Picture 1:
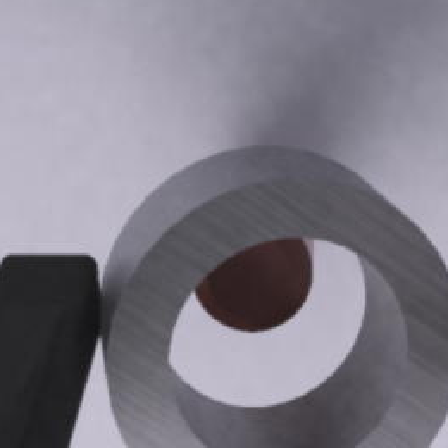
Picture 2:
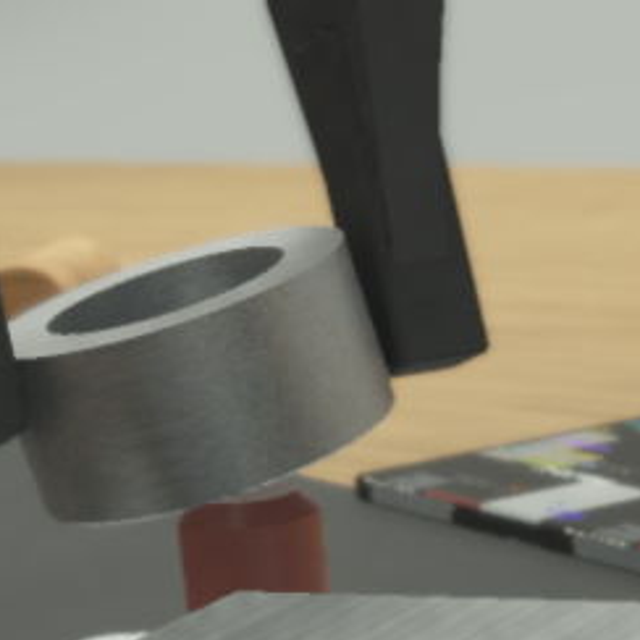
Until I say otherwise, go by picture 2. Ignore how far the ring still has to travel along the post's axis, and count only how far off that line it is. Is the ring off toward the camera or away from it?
away
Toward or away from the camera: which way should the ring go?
Toward the camera
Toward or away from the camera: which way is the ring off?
Away from the camera
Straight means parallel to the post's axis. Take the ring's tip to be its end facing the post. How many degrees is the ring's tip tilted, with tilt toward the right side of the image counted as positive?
12°
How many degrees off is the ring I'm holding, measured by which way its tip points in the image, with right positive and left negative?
12°
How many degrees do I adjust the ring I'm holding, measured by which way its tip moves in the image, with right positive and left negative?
-12°
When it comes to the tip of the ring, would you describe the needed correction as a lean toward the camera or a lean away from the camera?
Toward
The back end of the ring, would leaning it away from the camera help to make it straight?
Yes
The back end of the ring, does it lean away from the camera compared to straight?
No
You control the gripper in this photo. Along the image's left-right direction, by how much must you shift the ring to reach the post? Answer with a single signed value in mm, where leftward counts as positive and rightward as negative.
-2 mm
